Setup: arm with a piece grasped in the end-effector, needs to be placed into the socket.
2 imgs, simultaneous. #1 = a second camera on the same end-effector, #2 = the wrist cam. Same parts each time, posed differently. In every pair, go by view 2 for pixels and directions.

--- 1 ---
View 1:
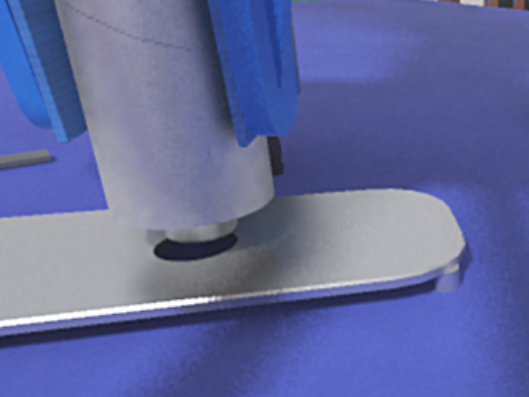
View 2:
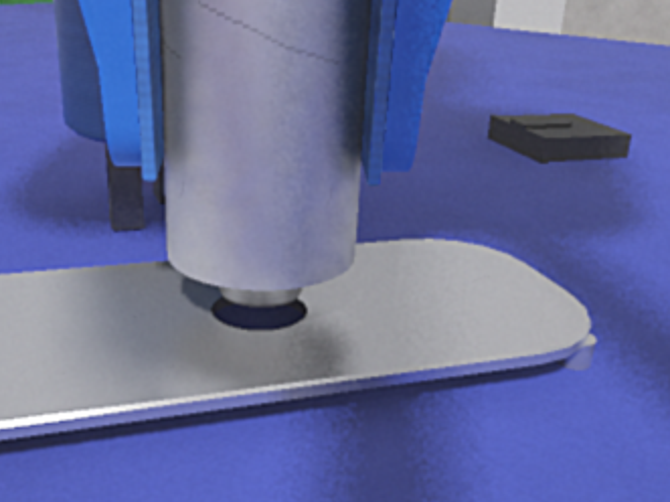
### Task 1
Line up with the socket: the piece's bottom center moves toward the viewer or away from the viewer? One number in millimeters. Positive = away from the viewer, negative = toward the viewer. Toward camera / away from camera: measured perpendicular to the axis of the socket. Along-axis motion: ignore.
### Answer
-2.6
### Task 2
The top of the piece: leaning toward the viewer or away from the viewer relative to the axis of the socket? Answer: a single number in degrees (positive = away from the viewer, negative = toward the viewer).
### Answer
0
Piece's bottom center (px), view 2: (261, 289)
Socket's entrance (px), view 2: (259, 309)
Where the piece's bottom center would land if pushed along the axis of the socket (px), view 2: (260, 301)
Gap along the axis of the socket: 1.9 mm

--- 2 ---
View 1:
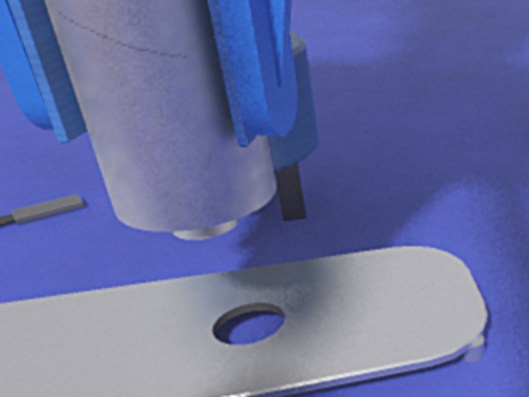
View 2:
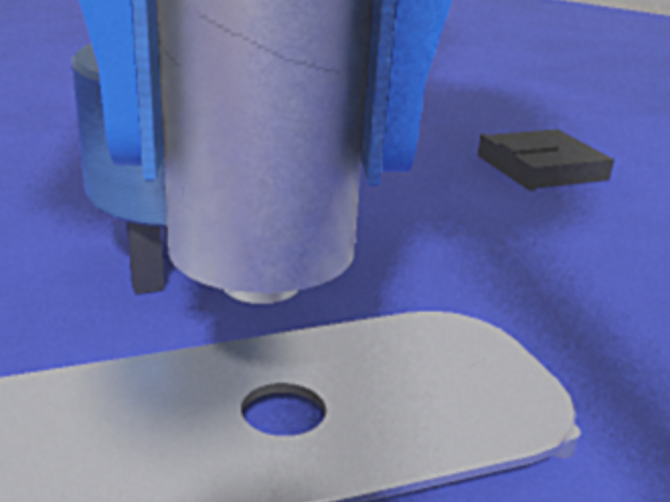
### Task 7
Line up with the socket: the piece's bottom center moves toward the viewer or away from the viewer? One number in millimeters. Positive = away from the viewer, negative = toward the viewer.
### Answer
-0.4
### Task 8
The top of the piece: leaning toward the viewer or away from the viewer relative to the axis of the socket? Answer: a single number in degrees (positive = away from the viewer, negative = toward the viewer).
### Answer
0
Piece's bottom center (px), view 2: (261, 283)
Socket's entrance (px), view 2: (283, 408)
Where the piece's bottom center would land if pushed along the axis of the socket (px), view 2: (259, 406)
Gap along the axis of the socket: 22.9 mm

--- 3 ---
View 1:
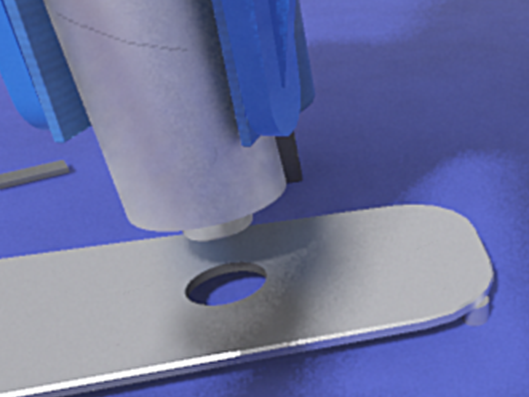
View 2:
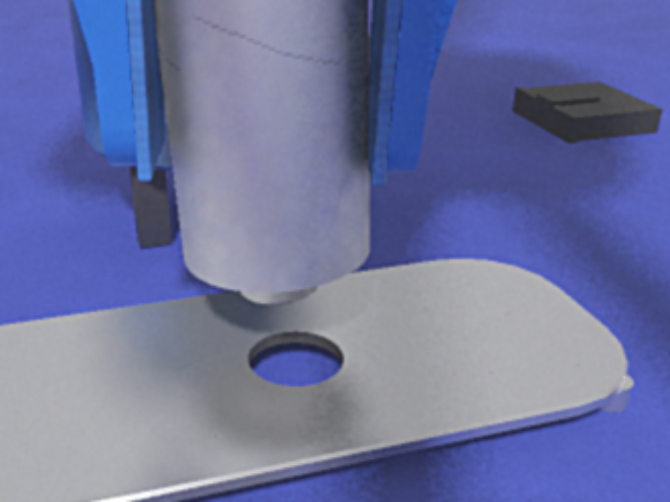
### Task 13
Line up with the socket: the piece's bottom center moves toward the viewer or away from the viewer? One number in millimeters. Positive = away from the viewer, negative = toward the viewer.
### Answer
-7.2
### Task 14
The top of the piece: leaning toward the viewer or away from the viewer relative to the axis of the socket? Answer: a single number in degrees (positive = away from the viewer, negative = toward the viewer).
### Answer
2
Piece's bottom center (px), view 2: (279, 285)
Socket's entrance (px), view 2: (295, 357)
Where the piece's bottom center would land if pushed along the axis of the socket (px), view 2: (279, 330)
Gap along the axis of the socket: 7.9 mm

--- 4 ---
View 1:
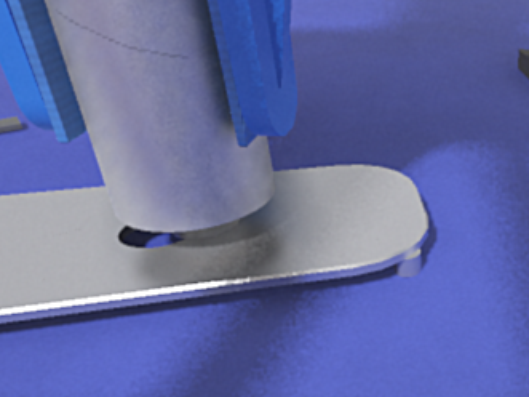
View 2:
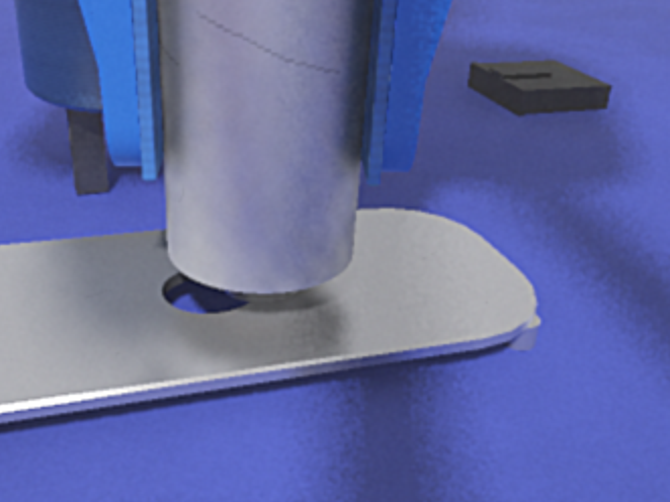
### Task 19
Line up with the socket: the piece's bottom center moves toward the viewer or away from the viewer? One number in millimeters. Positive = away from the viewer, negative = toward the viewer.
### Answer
-1.5
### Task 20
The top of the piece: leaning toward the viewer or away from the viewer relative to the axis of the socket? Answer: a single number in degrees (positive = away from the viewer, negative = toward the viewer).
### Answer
0
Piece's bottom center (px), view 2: (260, 282)
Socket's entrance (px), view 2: (209, 288)
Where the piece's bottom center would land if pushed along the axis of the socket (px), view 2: (260, 283)
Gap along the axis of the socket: 0.2 mm
